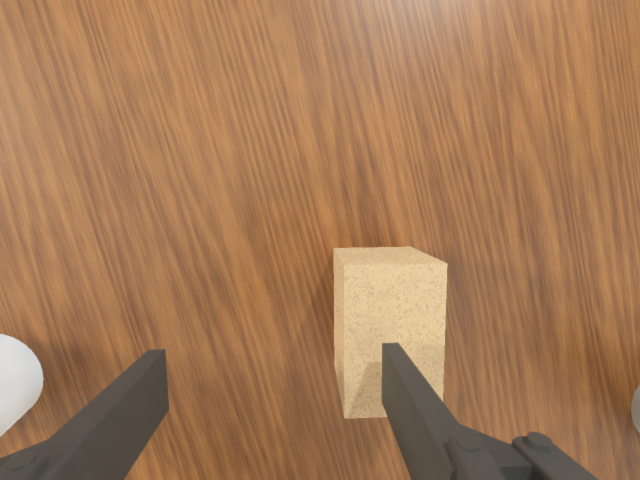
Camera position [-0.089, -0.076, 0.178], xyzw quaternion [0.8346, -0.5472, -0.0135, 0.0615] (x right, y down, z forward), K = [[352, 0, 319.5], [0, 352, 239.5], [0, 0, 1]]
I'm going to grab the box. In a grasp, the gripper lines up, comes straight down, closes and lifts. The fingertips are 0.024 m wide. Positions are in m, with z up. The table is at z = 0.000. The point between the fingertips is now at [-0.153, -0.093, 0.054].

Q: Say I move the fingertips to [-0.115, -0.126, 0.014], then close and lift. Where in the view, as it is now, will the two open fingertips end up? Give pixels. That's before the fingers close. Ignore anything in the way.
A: [296, 292] and [458, 288]

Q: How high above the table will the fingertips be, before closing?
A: 0.014 m

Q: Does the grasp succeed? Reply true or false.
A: true

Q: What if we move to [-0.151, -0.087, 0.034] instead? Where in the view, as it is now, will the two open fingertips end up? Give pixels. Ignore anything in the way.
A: [174, 345] and [361, 340]

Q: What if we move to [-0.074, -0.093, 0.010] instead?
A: [264, 185] and [430, 183]

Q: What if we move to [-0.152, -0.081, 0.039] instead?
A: [155, 347] and [349, 342]
